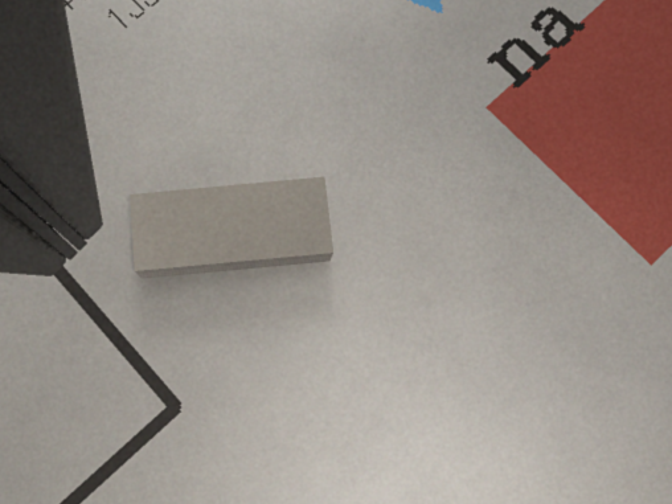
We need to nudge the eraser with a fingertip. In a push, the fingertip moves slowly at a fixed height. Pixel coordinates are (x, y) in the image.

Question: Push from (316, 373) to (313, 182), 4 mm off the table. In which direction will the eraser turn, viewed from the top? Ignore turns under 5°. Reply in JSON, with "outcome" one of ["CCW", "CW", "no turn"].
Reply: {"outcome": "CCW"}
